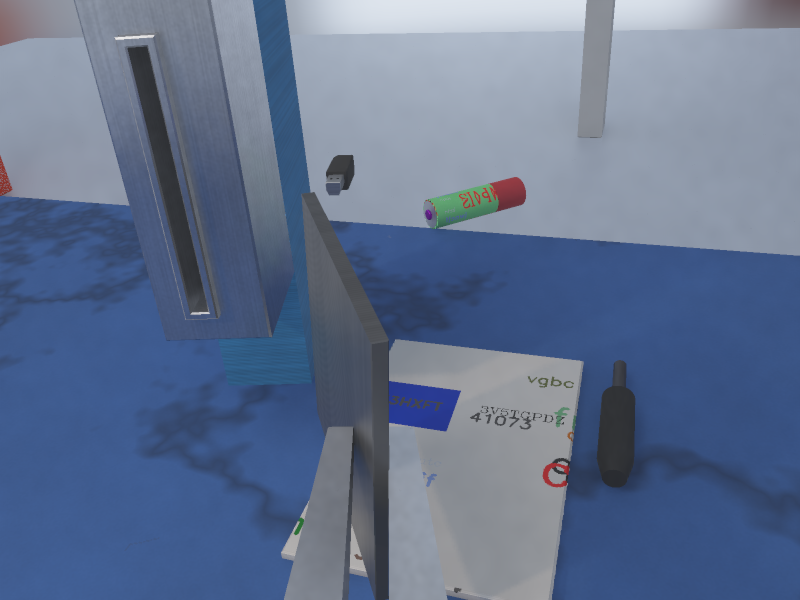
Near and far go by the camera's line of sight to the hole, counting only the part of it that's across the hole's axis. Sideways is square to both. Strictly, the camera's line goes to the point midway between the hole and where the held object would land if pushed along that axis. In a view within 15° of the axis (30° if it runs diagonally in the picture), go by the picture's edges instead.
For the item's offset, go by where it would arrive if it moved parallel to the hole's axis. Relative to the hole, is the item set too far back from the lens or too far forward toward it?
Too far back from the lens, 10.7 mm.
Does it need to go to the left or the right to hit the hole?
left
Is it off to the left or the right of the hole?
right
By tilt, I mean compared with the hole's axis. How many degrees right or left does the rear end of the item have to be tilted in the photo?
17° left.
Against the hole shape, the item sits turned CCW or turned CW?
CW
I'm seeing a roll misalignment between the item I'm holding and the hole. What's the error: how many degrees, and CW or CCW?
4° CW
